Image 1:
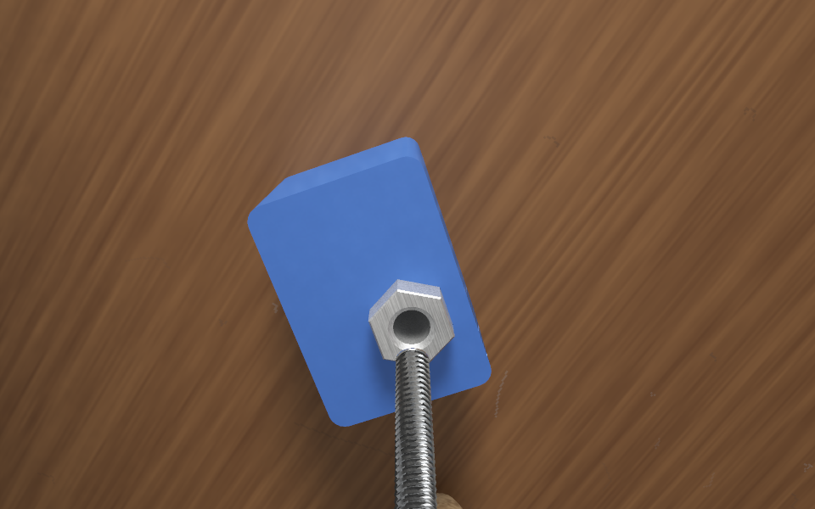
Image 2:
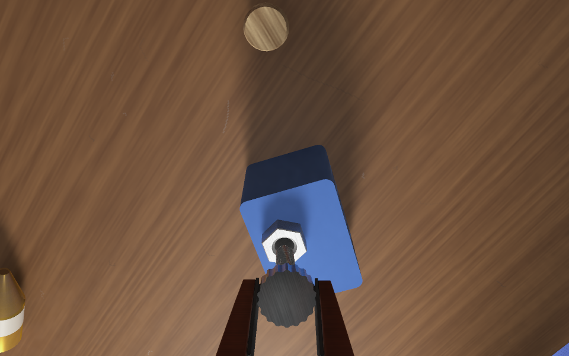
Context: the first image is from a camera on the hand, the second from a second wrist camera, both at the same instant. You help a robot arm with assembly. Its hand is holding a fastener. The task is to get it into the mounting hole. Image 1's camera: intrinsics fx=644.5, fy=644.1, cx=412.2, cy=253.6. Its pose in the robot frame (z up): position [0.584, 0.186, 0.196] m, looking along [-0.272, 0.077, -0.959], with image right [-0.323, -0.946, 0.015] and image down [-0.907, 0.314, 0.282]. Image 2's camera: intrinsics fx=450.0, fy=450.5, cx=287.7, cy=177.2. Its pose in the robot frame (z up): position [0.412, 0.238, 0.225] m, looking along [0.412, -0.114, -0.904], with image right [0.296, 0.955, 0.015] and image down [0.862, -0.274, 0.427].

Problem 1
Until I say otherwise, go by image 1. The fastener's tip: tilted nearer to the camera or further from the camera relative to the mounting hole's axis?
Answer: nearer
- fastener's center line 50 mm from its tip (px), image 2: (286, 295)
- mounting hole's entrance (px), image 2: (284, 247)
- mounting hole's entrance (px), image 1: (411, 329)
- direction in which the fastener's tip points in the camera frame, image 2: [-0.02, -0.11, 0.99]
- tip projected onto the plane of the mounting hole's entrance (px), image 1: (411, 341)
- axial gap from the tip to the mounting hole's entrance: 9.6 mm
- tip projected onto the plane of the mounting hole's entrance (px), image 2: (284, 241)
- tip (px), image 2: (284, 253)
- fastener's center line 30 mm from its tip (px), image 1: (414, 470)
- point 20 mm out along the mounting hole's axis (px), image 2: (284, 274)
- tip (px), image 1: (412, 359)
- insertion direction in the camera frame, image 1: [-0.02, -0.28, 0.96]
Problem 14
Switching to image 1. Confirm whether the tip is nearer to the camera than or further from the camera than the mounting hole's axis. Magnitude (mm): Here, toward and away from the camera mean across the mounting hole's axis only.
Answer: further, 3.3 mm
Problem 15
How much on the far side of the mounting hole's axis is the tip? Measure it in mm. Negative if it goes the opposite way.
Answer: 3.3
